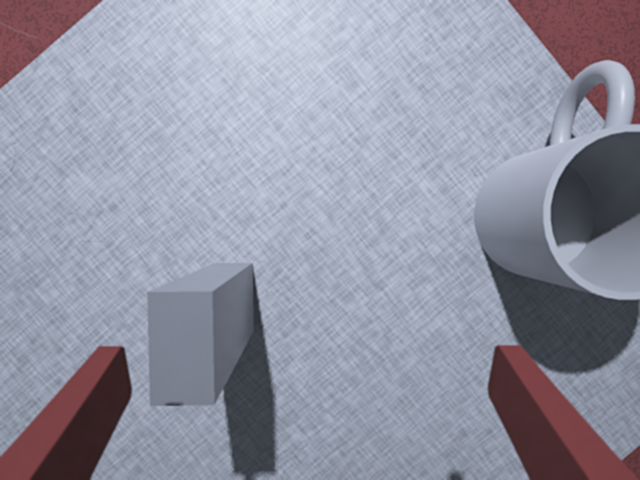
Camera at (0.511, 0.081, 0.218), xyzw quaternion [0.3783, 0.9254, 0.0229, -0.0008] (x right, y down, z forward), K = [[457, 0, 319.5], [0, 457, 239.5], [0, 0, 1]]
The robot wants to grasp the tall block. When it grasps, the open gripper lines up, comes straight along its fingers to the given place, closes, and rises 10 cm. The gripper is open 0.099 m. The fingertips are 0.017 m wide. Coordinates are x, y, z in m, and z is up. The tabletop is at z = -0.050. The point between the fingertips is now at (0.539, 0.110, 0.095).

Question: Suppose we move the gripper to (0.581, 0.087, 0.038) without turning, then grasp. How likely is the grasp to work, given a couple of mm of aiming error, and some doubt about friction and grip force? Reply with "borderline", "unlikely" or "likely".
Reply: likely

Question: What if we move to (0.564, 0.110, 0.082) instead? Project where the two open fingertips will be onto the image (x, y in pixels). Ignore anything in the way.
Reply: (86, 413) and (414, 411)

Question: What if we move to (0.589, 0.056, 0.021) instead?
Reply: (25, 307) and (256, 307)

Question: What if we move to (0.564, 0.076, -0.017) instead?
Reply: (134, 286) and (326, 286)

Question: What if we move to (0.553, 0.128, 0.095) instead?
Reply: (140, 451) and (500, 448)

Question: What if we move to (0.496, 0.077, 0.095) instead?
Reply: (157, 170) and (525, 172)

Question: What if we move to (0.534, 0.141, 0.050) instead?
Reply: (247, 378) and (511, 377)

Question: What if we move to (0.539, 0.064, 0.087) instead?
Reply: (25, 248) and (373, 248)
